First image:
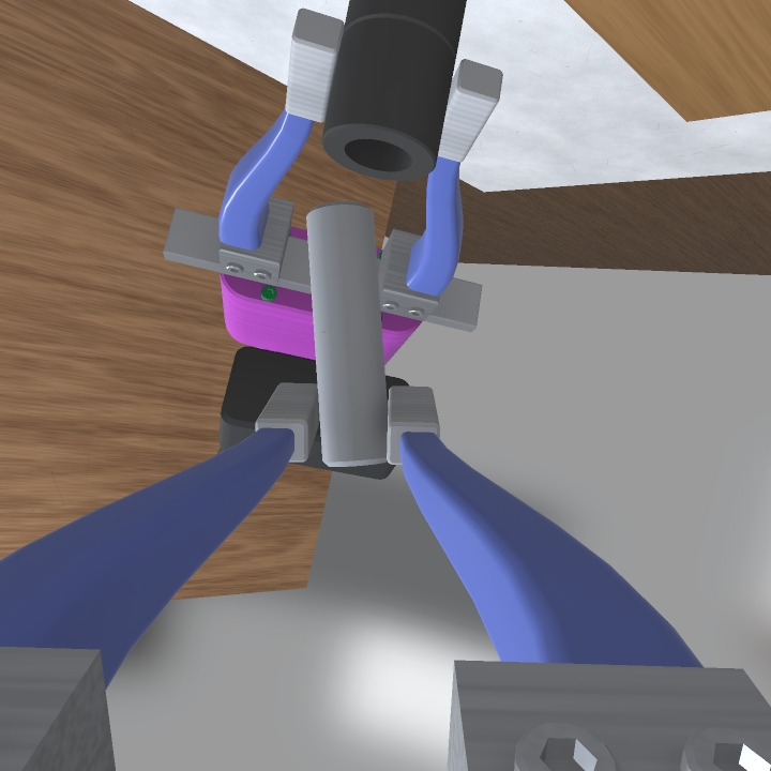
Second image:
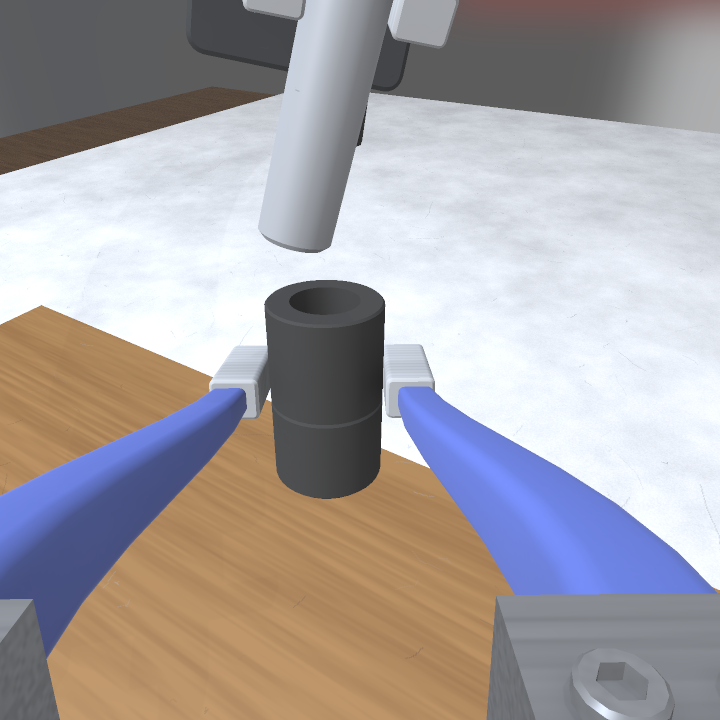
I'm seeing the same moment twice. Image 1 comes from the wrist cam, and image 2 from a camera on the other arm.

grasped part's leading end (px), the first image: [339, 211]
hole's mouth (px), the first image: [378, 156]
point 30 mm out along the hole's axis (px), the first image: [346, 320]
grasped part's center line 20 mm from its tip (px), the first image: [347, 322]
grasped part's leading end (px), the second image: [293, 241]
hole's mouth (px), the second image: [325, 300]
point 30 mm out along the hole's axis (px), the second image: [320, 112]
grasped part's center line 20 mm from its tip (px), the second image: [322, 111]
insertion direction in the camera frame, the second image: [-0.01, 0.88, 0.47]
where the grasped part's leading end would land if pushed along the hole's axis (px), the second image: [296, 303]
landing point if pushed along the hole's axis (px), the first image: [351, 152]
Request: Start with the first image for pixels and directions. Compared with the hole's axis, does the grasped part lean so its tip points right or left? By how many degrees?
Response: 15 deg left
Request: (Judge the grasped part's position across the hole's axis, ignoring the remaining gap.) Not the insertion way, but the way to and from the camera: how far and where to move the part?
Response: 1.2 mm closer to the camera
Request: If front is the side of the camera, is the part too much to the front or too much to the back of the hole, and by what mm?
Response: Too much to the back, 1.2 mm.
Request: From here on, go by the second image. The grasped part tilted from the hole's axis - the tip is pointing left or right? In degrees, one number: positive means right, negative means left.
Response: -15
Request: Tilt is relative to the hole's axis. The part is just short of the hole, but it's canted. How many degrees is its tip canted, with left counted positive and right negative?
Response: +15°
